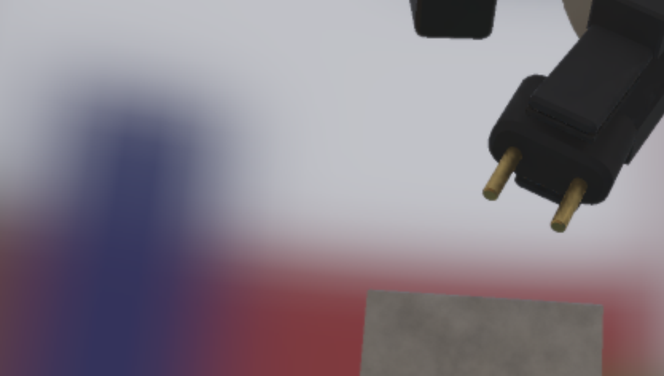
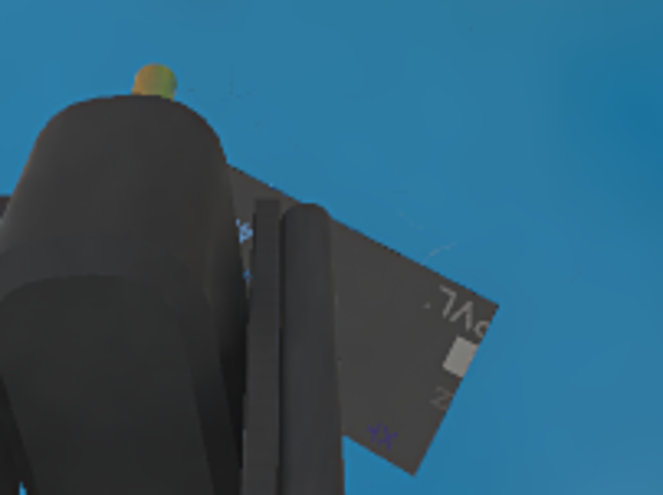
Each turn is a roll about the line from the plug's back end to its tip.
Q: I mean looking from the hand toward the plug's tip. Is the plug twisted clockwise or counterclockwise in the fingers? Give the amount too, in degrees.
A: counterclockwise, 7 deg
